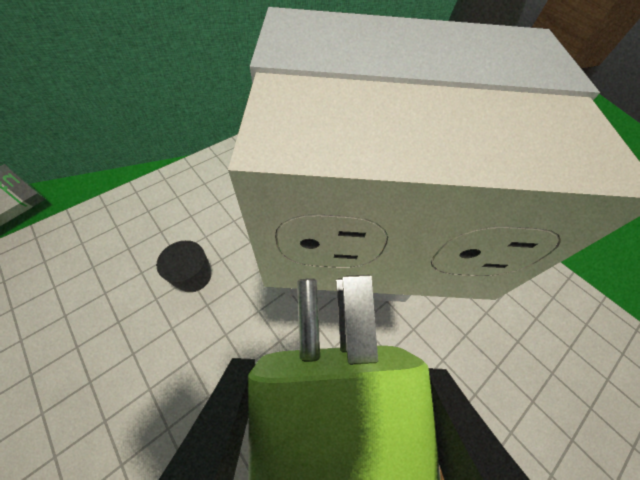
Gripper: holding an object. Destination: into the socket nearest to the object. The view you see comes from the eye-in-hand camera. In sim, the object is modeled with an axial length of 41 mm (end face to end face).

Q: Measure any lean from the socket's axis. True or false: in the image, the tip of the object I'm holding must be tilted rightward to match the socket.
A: True

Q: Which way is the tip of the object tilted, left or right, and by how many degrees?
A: Left, 5 degrees

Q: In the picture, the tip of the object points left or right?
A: left

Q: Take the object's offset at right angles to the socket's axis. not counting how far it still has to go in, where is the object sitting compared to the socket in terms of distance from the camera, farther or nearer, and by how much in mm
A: nearer, 5 mm

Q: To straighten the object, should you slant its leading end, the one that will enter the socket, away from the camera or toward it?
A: away
